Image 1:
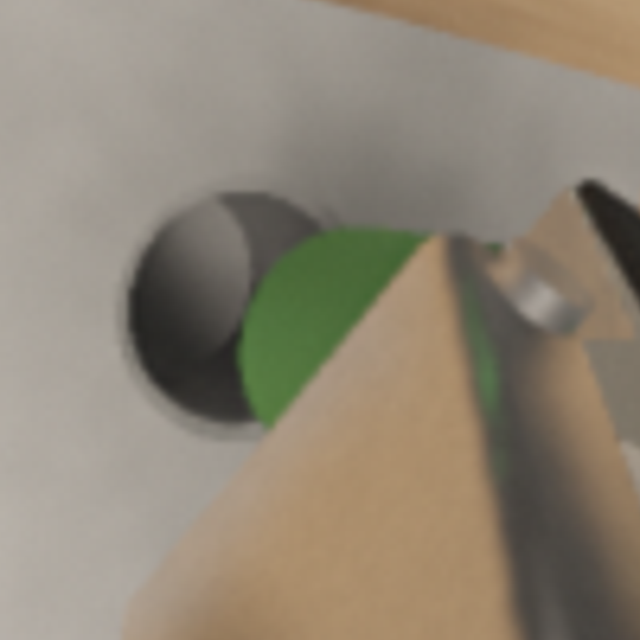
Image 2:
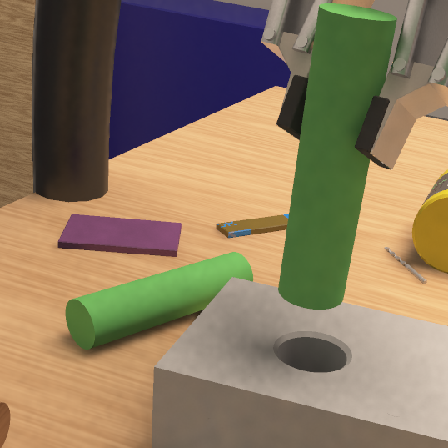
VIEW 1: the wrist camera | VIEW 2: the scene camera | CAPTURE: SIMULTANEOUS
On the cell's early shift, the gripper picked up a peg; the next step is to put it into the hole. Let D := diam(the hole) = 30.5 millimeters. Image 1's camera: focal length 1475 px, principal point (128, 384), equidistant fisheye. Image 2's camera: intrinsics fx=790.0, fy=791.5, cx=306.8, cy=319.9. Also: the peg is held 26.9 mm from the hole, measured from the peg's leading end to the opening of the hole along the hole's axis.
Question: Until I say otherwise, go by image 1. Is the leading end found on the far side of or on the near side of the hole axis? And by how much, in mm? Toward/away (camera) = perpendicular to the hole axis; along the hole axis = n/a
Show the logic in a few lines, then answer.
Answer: Image 1: leading end at (359, 349), hole at (247, 310)
Image 2: leading end at (310, 293), hole at (312, 350)
Let g be the gap along the axis, d the offset away from image 1's camera, and s the offset downward in image 1
s ≈ -0.4 mm
In image 1 it looks 13.2 mm out along the axis: 0.34 g + 0.94 d = 13.2
In image 2 it looks 23.8 mm out along the axis: 0.86 g + 0.18 d + 0.47 s = 23.8
Solving: g = 27.0 mm, d = 4.3 mm
=> 4.3 mm to the far side
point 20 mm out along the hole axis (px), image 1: (302, 331)
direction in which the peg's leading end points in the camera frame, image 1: [-0.21, -0.15, 0.97]
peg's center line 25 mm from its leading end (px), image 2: (320, 238)
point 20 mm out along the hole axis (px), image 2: (318, 310)
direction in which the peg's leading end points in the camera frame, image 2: [-0.15, 0.86, 0.49]
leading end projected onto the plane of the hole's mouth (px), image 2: (303, 348)
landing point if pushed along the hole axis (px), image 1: (278, 319)
